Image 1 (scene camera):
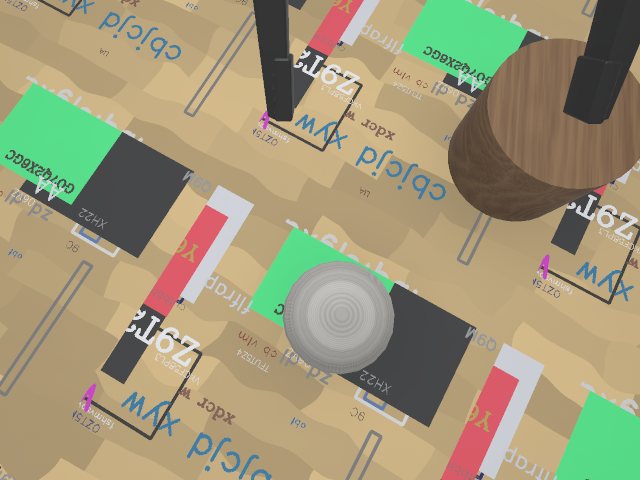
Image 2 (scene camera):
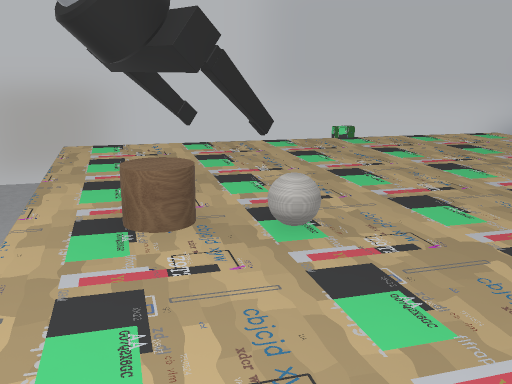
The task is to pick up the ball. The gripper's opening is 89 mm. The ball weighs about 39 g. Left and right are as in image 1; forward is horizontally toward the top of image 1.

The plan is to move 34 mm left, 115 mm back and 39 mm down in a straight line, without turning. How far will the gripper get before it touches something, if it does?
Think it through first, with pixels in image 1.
Path of the gripper's tip: (433, 116) to (324, 470)
Height above the table: 98 mm to 59 mm
Nothing is in the way.
Answer: All the way
